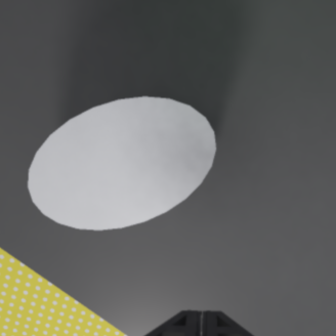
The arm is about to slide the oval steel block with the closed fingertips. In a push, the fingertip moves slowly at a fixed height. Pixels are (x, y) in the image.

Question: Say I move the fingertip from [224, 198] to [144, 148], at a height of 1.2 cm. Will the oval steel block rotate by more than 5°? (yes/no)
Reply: yes
